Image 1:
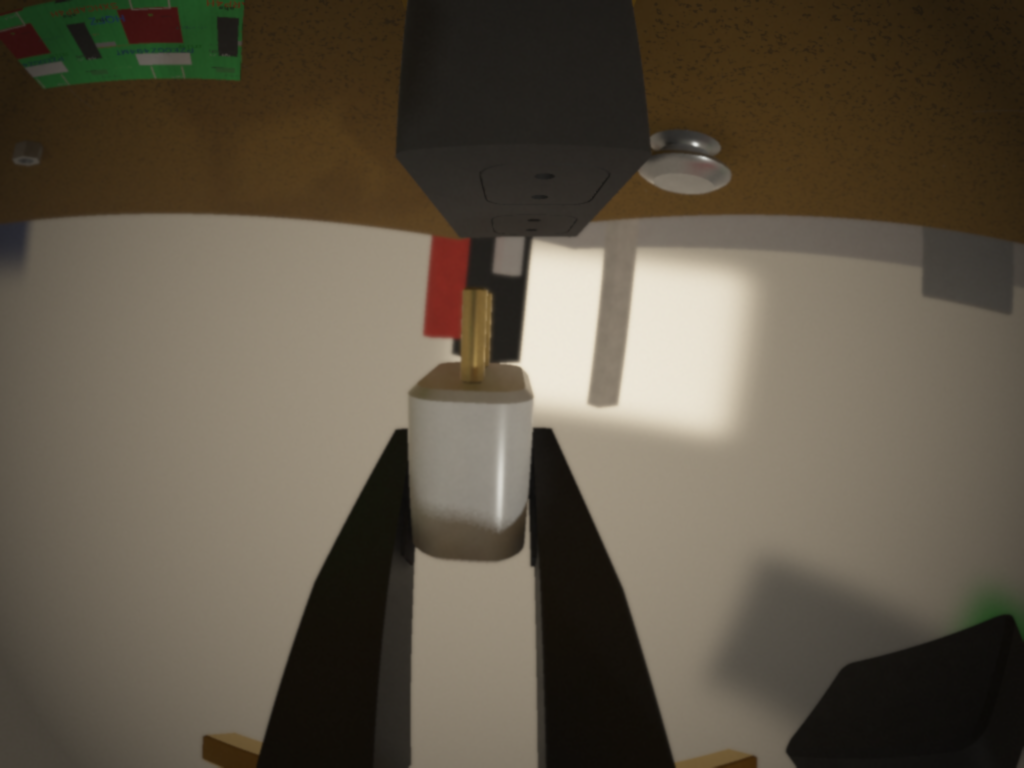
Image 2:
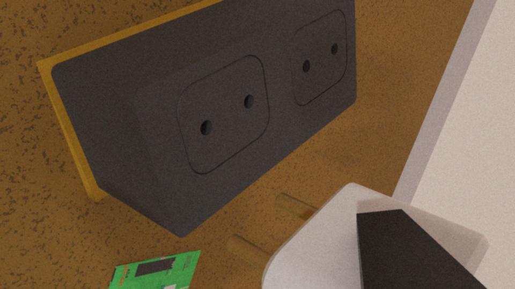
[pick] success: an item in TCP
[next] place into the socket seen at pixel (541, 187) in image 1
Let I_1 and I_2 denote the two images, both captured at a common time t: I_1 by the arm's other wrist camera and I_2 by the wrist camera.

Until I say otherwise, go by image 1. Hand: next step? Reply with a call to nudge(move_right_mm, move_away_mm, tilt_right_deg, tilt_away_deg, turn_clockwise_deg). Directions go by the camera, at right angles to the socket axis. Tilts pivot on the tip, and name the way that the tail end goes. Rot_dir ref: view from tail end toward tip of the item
nudge(14.3, 20.8, 3, 0, 0)
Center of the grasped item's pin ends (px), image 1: (479, 289)
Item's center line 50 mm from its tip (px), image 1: (473, 517)
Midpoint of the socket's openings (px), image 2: (228, 114)
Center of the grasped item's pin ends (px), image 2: (256, 218)
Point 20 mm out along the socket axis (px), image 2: (278, 129)
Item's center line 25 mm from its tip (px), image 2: (339, 263)
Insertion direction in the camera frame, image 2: [-0.74, -0.25, 0.62]
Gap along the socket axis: 27.2 mm
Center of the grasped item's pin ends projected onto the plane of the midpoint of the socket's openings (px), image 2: (188, 185)
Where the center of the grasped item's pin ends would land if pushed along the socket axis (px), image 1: (478, 161)
